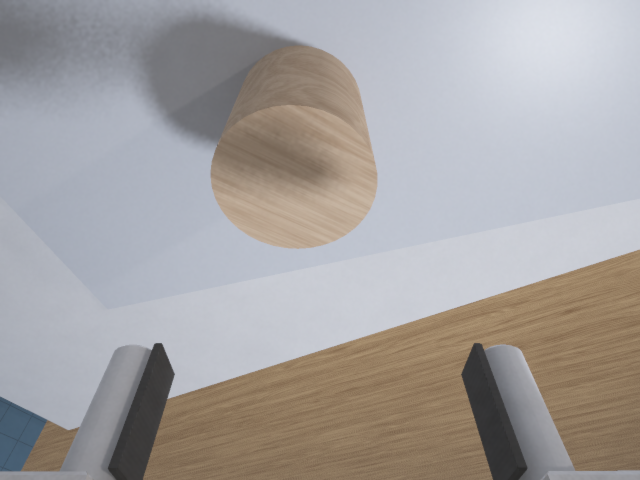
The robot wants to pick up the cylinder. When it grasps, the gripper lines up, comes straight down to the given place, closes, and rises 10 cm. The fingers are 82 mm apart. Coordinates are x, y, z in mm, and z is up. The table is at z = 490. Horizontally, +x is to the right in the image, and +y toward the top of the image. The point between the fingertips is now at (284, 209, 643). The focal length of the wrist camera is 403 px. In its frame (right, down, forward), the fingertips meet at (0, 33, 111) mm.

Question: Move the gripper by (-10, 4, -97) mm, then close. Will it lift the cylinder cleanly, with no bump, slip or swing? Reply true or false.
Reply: true
